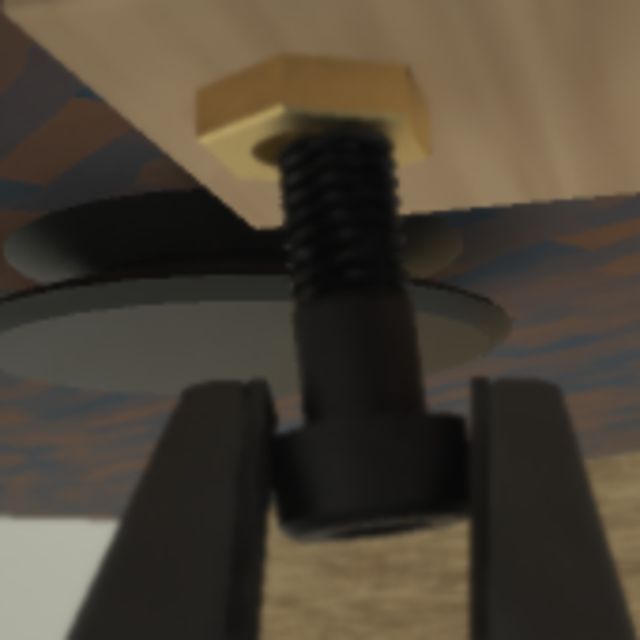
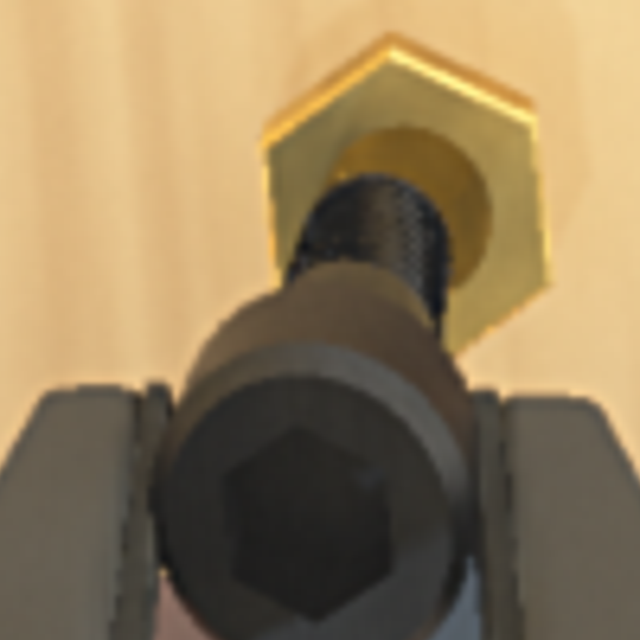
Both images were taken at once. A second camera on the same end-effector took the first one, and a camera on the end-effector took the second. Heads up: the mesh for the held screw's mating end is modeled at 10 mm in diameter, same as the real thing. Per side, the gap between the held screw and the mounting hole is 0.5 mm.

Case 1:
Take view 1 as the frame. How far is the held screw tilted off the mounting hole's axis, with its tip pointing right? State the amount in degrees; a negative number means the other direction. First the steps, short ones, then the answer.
Tip at (335, 148)
30 mm back along its center line: (377, 515)
If it were straight, that would be at (348, 519)
The difference has a component of 28.6 px right
At about 13.01 px/mm, that's 28.6 / 13.01 = 2.2 mm
Its rear end leans asin(2.2 / 30) = 4° that way, so its tip points left
Final answer: -4
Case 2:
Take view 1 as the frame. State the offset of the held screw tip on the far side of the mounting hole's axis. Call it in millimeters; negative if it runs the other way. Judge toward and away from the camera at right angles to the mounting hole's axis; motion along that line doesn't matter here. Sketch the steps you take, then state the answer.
View 1: tip at (335, 148), mounting hole at (316, 151)
View 2: tip at (376, 249), mounting hole at (405, 215)
Let g be the gap along the axis, d the offset away from view 1's camera, and s the offset to the right in view 1
s ≈ 1.5 mm
In view 1 it looks -0.2 mm out along the axis: 0.95 g + 0.32 d = -0.2
In view 2 it looks 2.0 mm out along the axis: 0.32 g - 0.94 d - 0.11 s = 2.0
Solving: g = 0.5 mm, d = -2.1 mm
Final answer: -2.1
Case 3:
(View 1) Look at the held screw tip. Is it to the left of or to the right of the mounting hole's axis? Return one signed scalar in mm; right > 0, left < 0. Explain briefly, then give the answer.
Tip at (335, 148), mounting hole at (316, 151)
Gap along the axis ≈ 0.5 mm
Pushed straight in, it lands at (335, 142)
Its miss has a component of 18.5 px right
Scale that way ≈ 12.09 px/mm
Offset = 18.5 / 12.09 = 1.5 mm
Final answer: 1.5
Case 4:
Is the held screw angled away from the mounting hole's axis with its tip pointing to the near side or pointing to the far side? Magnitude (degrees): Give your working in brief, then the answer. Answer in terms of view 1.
If it were straight, the held screw would be seen about 71° from end-on
It's seen about 68° from end-on
Its rear end leans 71 - 68 = 3° to the near side, so its tip points to the far side
Final answer: 3° to the far side
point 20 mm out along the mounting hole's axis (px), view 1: (323, 389)
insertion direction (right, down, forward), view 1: [-0.06, -0.98, 0.21]
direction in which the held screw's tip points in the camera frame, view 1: [-0.14, -0.96, 0.25]
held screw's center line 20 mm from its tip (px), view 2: (337, 405)
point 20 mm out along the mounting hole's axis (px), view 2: (402, 350)
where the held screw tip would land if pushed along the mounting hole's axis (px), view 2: (377, 246)
